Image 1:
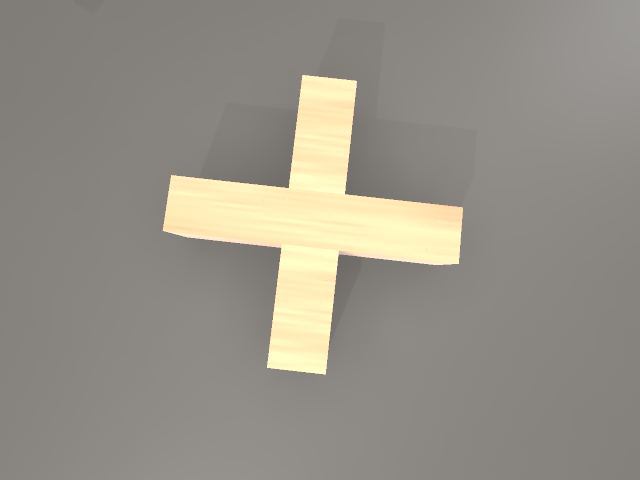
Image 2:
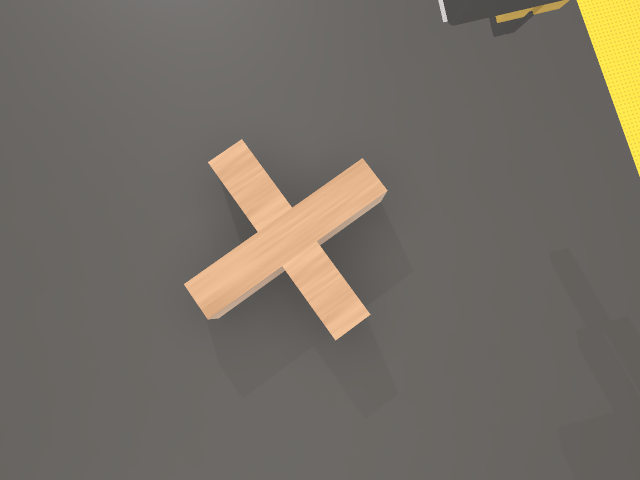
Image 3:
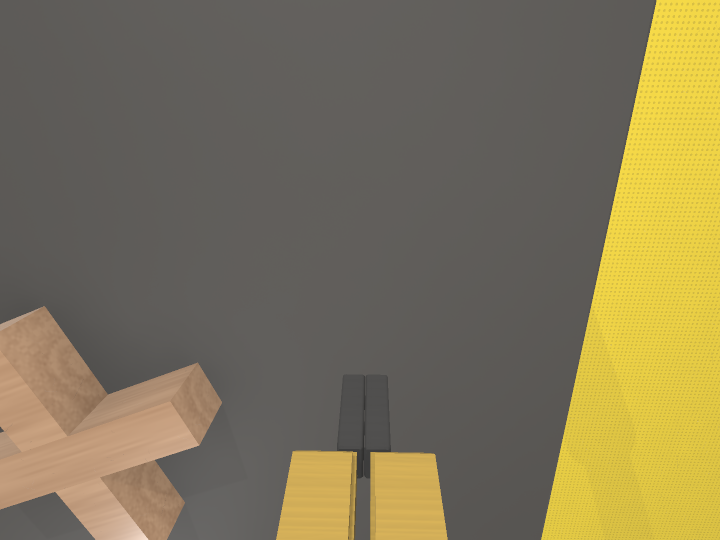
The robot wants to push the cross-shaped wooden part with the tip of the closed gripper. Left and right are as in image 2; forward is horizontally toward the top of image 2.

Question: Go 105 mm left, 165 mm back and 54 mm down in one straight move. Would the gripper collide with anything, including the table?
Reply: Yes
